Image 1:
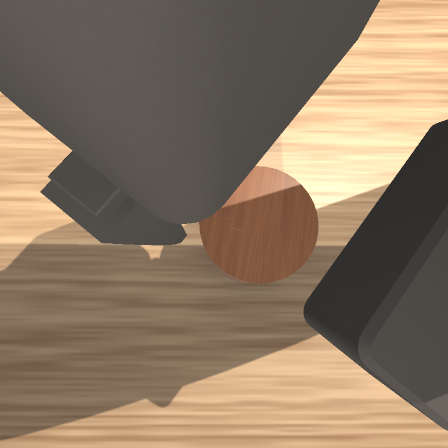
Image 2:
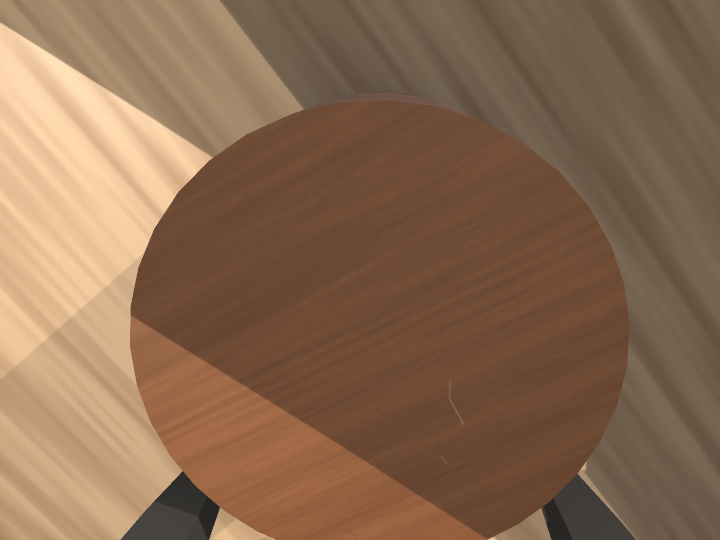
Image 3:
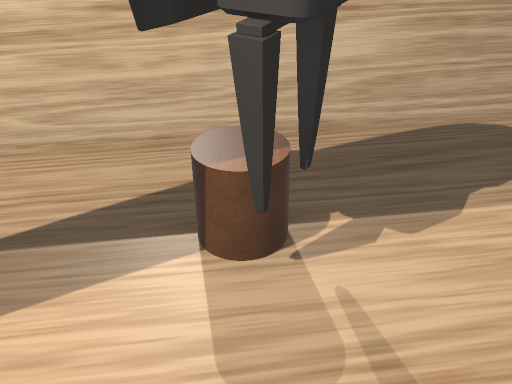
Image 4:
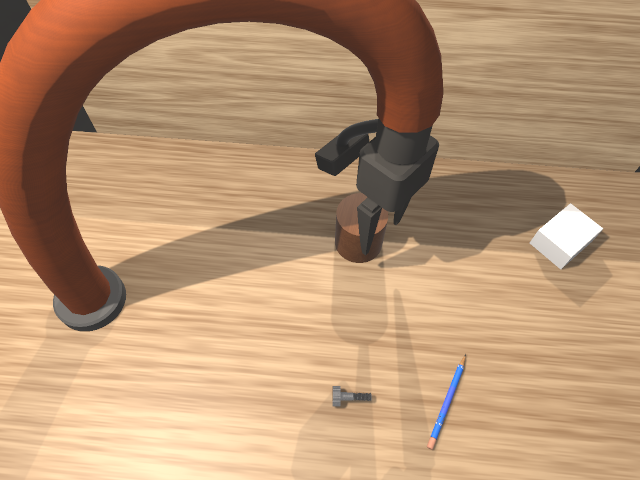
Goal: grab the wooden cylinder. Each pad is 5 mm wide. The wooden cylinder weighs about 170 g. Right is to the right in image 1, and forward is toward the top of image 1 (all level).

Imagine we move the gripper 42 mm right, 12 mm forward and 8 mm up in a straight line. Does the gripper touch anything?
Yes
